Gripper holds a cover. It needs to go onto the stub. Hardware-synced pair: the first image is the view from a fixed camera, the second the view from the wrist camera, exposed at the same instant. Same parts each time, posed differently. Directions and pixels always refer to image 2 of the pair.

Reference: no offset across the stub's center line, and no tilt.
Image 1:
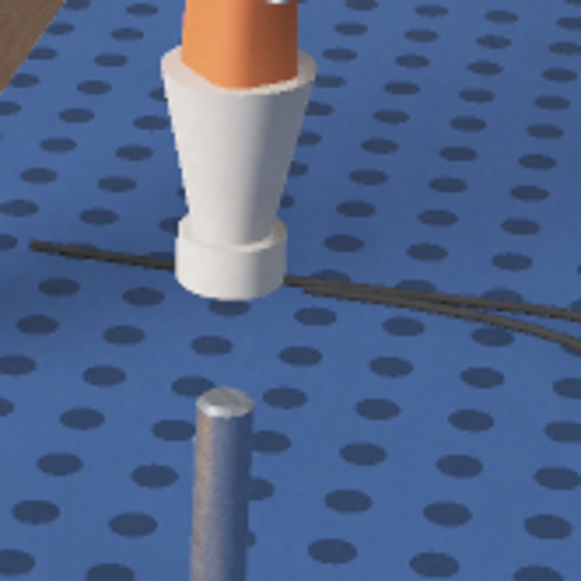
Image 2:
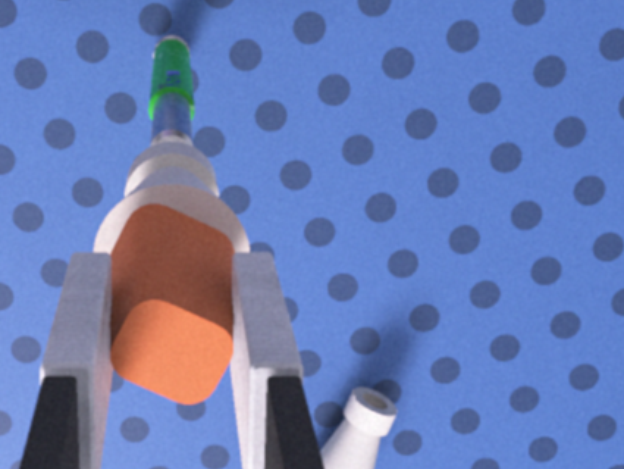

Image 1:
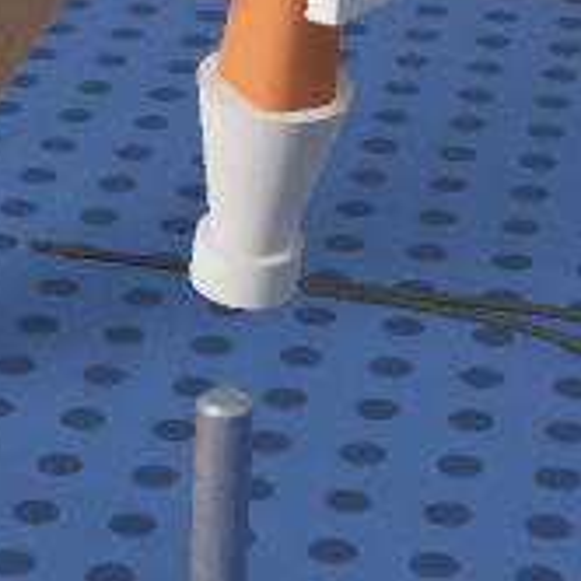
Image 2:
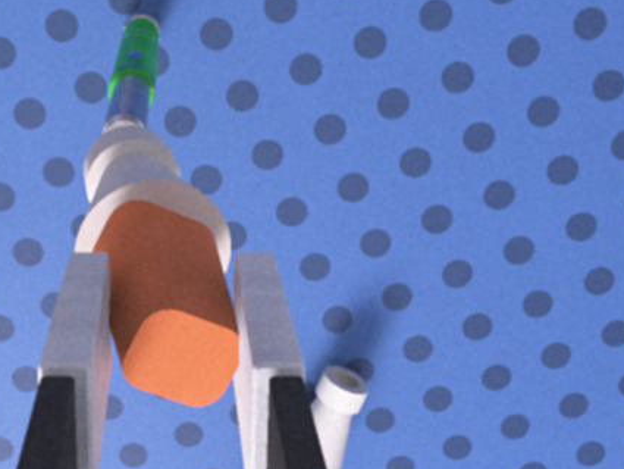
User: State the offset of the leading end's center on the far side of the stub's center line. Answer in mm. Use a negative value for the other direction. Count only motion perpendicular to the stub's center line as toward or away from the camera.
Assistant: -1

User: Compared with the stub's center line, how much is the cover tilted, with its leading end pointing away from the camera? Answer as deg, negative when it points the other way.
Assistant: -1

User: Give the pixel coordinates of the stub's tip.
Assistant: (124,136)

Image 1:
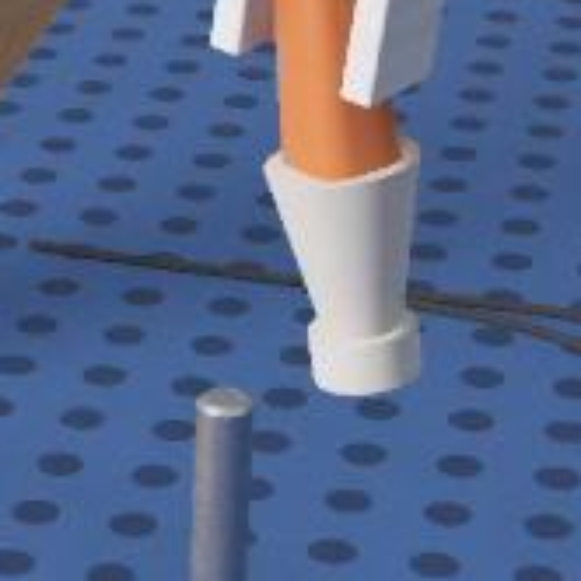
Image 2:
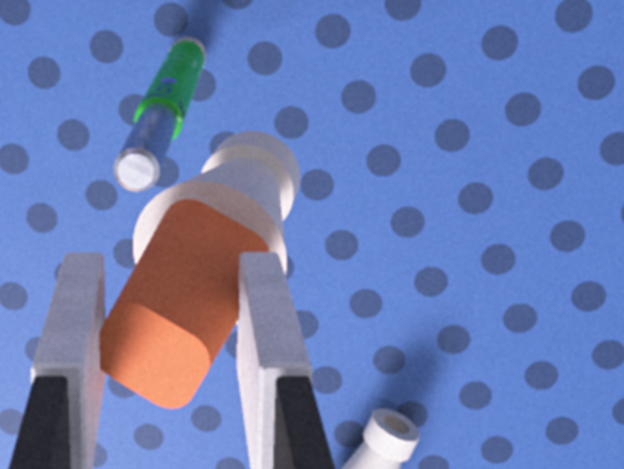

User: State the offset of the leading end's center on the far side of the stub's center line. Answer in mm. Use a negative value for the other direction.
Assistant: -11

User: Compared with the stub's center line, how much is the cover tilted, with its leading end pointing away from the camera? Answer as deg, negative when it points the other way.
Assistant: -4

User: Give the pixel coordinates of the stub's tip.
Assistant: (135,171)
